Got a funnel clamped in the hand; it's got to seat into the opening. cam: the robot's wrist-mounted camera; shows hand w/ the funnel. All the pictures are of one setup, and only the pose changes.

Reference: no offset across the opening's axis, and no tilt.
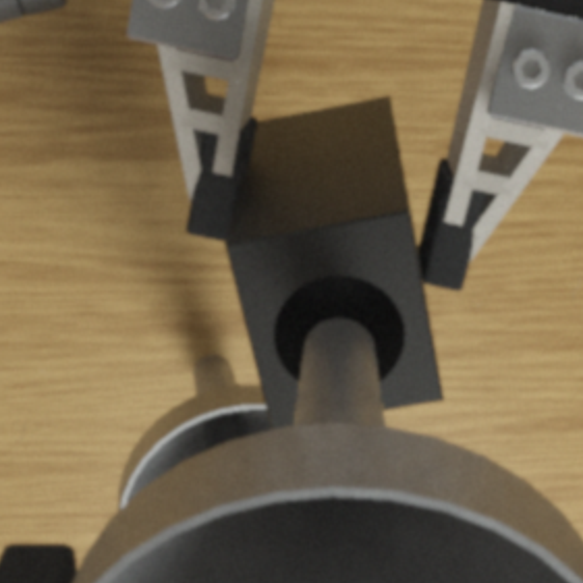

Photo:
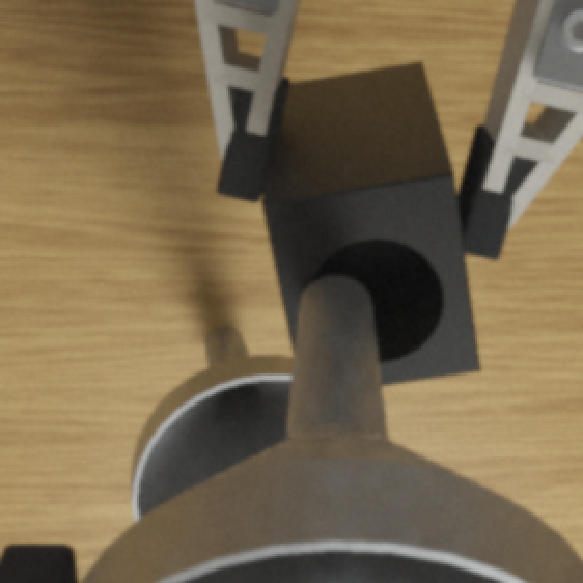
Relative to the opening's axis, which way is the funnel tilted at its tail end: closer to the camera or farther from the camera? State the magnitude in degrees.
Farther, 7 degrees

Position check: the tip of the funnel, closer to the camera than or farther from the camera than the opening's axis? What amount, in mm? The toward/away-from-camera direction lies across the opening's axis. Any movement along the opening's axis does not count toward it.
Closer, 0.7 mm

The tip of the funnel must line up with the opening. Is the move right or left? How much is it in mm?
Right, 5.8 mm

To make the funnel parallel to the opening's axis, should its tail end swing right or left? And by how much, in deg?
0 degrees

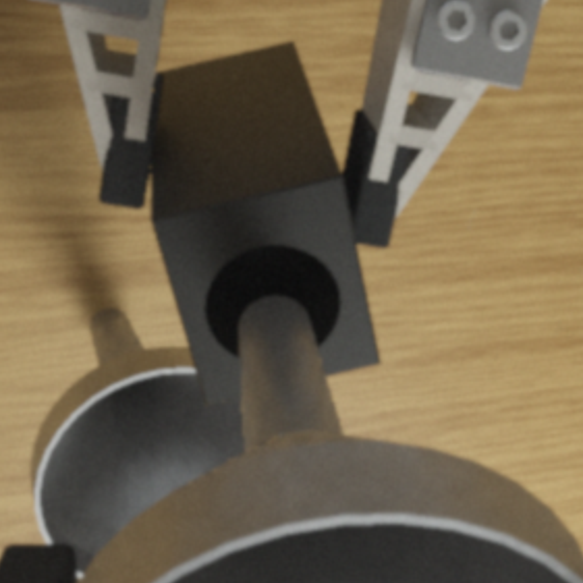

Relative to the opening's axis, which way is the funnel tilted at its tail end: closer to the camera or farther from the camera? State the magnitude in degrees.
0 degrees

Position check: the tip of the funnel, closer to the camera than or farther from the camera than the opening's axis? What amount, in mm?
Farther, 2.2 mm

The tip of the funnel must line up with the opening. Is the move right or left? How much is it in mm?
Right, 0.4 mm

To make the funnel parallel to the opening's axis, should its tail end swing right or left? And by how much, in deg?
0 degrees

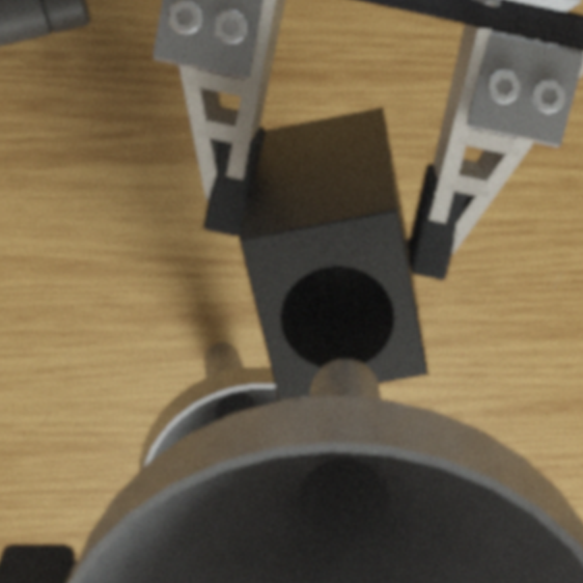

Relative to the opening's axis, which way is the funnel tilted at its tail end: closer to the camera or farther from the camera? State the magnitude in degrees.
Closer, 7 degrees

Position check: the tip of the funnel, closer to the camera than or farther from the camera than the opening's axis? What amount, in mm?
Closer, 1.9 mm

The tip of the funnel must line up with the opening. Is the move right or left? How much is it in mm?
Left, 1.2 mm

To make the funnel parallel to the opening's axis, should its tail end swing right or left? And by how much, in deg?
Right, 1 degree

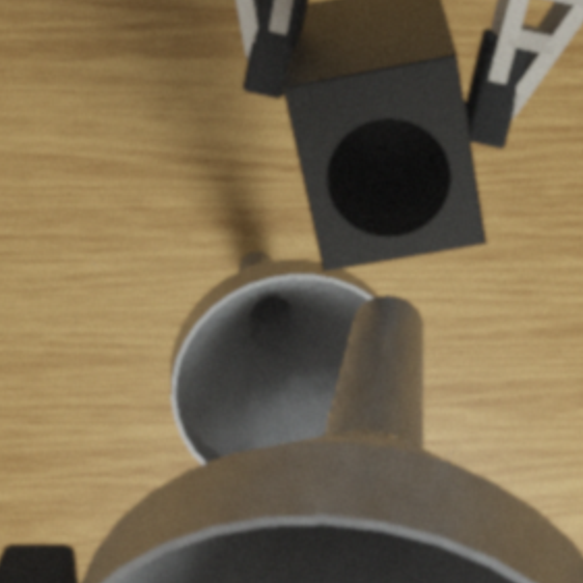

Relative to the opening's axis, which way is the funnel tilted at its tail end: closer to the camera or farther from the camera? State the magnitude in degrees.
Farther, 3 degrees

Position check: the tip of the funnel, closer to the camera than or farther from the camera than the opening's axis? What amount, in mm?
Farther, 13.9 mm

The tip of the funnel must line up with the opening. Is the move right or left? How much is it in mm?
Right, 0.8 mm

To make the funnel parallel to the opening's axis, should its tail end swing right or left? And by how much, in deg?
Right, 4 degrees

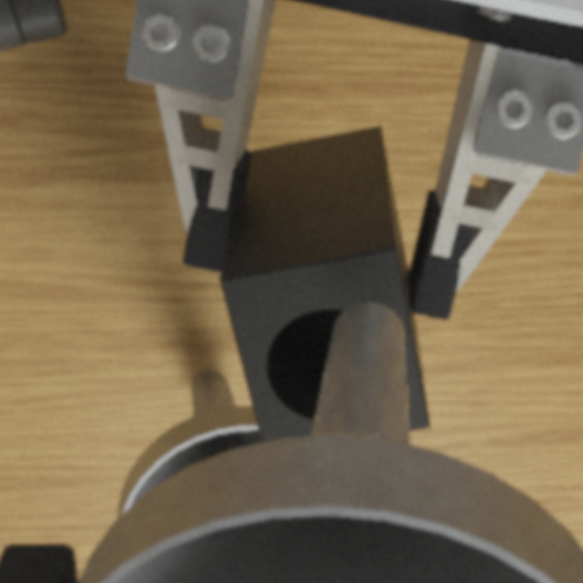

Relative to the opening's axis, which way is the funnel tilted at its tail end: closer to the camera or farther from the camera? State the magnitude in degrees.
Farther, 3 degrees

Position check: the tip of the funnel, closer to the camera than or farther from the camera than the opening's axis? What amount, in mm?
Closer, 10.0 mm

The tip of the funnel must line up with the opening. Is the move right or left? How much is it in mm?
Left, 6.0 mm

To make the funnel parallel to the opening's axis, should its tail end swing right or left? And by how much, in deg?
Right, 3 degrees
